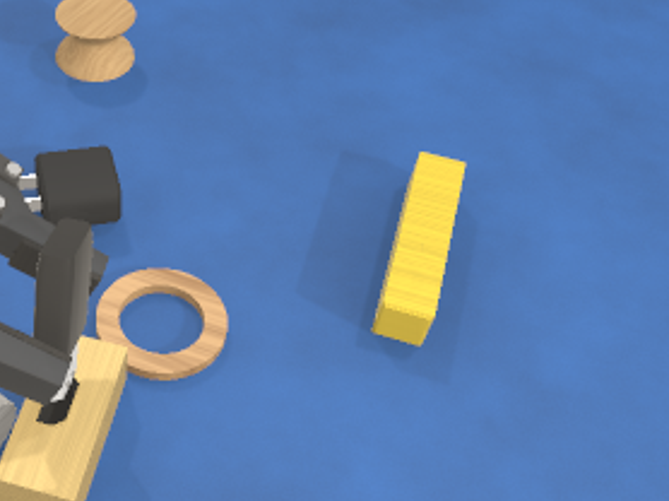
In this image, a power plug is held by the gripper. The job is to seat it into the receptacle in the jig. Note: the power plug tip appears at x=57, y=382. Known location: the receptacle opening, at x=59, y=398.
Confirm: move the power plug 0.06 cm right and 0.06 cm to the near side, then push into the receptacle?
Not yet. That move goes the wrong way. Swing the power plug's top 5 degrees left and 17 degrees to the near side, pivoting on its lower end. Shift the power plug 0.06 cm right and 0.06 cm to the far side. Then slide it straight in.

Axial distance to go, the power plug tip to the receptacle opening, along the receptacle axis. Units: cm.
1.03 cm

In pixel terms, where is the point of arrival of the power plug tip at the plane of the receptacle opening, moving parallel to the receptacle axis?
x=57, y=400
